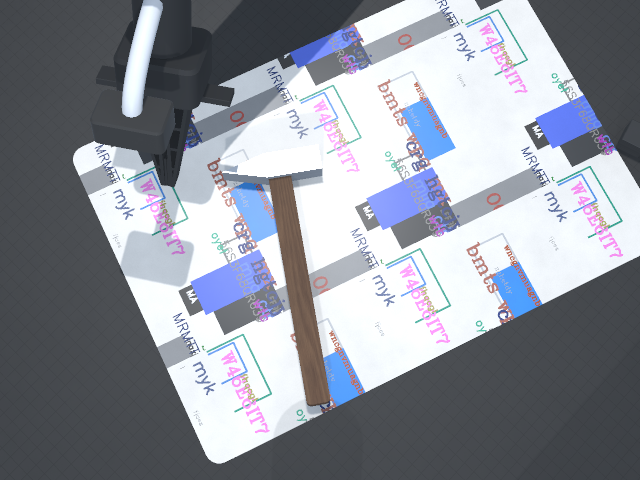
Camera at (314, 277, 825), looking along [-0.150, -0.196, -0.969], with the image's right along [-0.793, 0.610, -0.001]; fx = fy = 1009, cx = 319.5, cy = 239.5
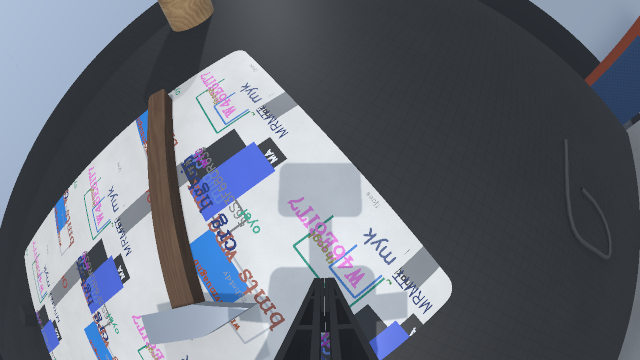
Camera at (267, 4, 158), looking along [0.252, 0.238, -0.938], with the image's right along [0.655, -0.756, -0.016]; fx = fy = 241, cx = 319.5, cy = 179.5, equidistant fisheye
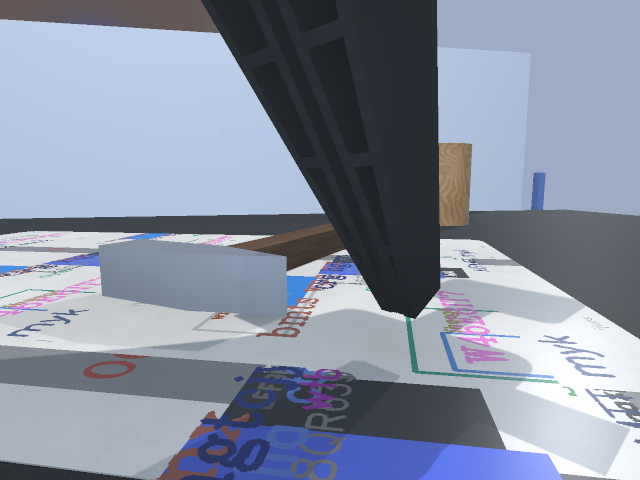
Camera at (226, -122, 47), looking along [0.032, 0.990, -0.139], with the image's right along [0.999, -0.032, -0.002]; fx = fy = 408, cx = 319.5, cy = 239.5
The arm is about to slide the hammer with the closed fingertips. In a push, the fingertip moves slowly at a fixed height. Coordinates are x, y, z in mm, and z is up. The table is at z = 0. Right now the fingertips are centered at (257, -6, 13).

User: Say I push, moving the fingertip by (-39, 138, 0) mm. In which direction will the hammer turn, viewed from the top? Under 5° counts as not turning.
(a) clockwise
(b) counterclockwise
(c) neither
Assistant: b

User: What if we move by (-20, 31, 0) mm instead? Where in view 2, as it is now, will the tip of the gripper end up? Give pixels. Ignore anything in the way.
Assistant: (263, 277)
